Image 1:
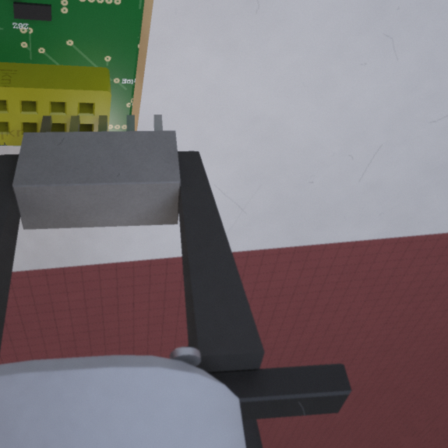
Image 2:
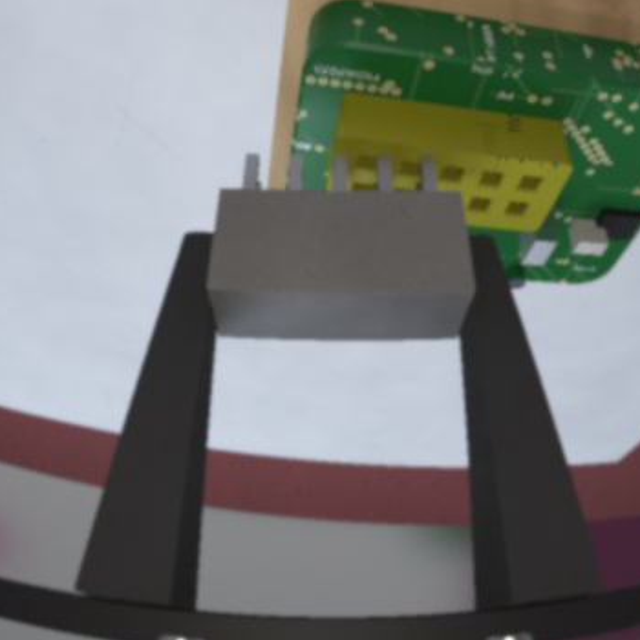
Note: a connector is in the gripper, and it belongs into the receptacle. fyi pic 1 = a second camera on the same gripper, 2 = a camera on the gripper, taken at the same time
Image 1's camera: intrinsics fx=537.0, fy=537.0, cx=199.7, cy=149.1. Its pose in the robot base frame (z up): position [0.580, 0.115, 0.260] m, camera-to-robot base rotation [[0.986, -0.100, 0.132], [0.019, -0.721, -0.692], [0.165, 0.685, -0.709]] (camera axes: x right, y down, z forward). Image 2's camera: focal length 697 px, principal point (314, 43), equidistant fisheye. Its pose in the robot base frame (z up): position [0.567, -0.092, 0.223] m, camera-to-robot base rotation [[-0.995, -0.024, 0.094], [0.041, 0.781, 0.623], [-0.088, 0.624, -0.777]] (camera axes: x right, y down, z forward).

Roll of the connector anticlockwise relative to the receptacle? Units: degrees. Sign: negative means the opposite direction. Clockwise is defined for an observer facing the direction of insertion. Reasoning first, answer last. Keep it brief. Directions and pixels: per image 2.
Across its leading end, its midline runs from (247, 171) to (429, 173)
Matched to the receptacle, that would run from (247, 164) to (428, 180)
So it's rolled about 6° anticlockwise
So: 6
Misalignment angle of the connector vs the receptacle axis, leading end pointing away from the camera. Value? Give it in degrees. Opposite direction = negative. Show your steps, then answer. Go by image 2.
If it were straight, the connector would be seen about 49° from end-on
It's seen about 50° from end-on
Its back end leans 50 - 49 = 1° further from the camera, so its leading end points nearer to the camera
So: -1
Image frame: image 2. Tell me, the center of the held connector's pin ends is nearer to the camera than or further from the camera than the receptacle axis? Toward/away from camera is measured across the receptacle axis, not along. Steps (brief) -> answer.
Image 2: leading end at (339, 173), receptacle at (446, 188)
Image 1: leading end at (104, 128), receptacle at (29, 118)
Let g be the gap along the axis, d the offset away from image 2's camera, and s the offset to the right in image 2
s ≈ -20.6 mm
In image 2 it looks -4.0 mm out along the axis: 0.77 g + 0.63 d + 0.06 s = -4.0
In image 1 it looks 0.8 mm out along the axis: 0.65 g - 0.73 d + 0.22 s = 0.8
Solving: g = 1.4 mm, d = -6.1 mm
So: Nearer
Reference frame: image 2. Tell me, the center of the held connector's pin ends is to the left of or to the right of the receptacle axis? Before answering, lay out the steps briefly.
Leading end at (339, 173), receptacle at (446, 188)
Gap along the axis ≈ 1.4 mm
Pushed straight in, it lands at (339, 167)
Its miss has a component of 107.5 px to the left
Scale that way ≈ 5.21 px/mm
Offset = 107.5 / 5.21 = 20.6 mm
So: Left
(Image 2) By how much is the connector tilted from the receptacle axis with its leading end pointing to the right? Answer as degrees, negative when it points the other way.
-4
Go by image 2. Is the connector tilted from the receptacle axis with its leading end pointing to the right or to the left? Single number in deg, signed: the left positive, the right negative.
4
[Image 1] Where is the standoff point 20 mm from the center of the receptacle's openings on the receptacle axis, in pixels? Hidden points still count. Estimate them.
(24, 167)
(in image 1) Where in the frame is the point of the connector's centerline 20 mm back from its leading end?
(101, 176)
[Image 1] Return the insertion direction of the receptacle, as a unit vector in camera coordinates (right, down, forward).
[-0.16, -0.69, 0.71]
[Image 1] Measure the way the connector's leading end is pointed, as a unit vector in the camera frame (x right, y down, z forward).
[-0.10, -0.68, 0.73]
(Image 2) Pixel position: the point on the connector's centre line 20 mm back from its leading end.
(339, 262)
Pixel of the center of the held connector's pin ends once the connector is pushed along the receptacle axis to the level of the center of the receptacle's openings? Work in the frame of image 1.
(103, 125)
